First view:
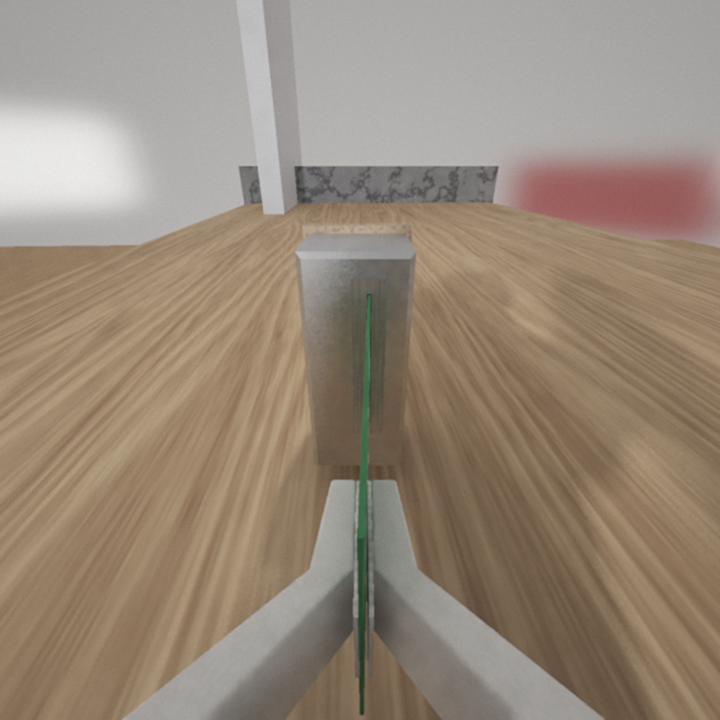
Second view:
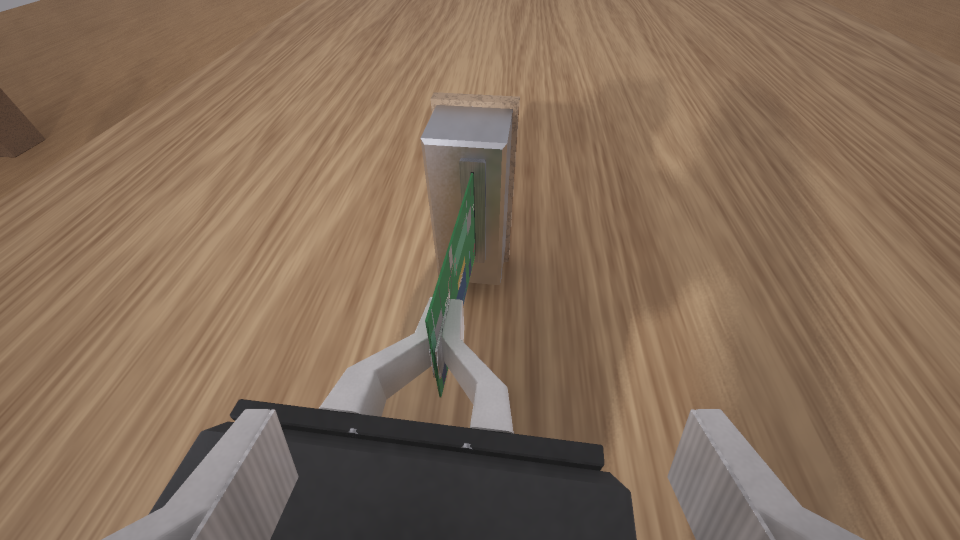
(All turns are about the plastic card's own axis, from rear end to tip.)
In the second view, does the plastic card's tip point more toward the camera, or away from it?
away
